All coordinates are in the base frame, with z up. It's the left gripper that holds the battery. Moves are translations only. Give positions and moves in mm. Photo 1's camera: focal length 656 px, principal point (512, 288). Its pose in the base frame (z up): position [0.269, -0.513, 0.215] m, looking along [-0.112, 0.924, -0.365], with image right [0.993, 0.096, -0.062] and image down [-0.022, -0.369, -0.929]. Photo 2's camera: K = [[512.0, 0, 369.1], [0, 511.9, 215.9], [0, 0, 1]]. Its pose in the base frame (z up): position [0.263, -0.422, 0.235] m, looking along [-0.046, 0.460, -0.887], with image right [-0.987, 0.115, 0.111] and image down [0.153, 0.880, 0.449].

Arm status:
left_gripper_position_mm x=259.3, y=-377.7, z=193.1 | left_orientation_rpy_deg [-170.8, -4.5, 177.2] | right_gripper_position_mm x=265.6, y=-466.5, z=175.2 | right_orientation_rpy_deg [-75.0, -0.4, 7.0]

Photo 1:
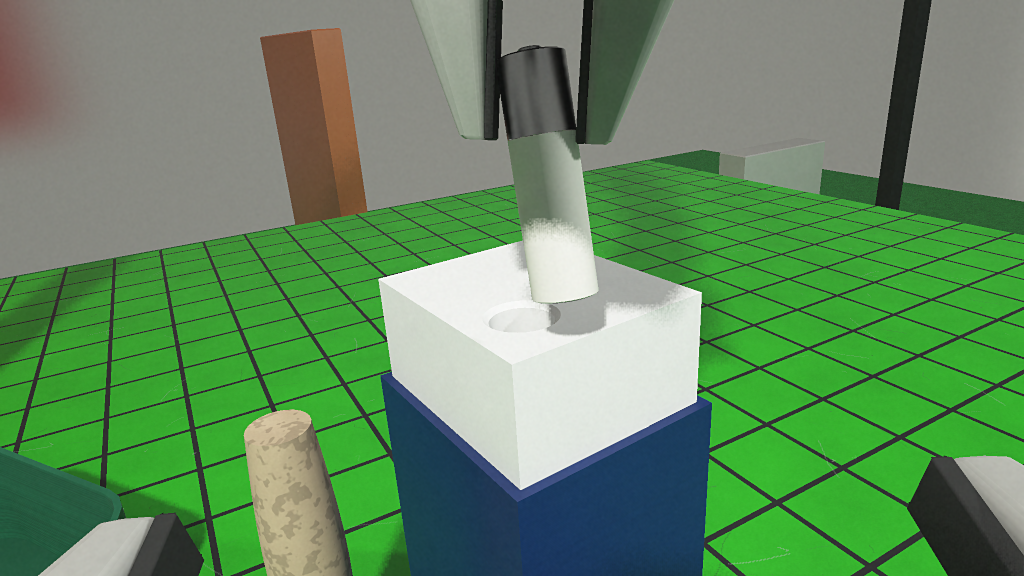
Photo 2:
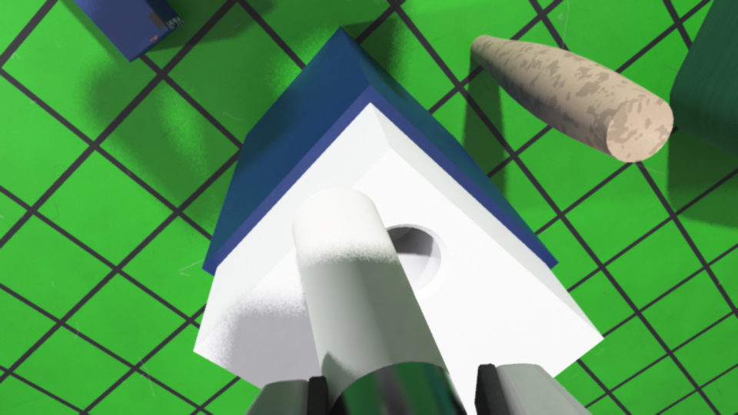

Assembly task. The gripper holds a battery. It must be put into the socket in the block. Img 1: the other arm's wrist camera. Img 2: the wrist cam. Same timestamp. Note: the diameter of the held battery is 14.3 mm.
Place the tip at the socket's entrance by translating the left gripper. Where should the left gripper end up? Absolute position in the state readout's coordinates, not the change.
x=247.6, y=-358.7, z=180.3
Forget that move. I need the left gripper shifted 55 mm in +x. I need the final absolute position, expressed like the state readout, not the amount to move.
x=314.3, y=-377.7, z=193.1
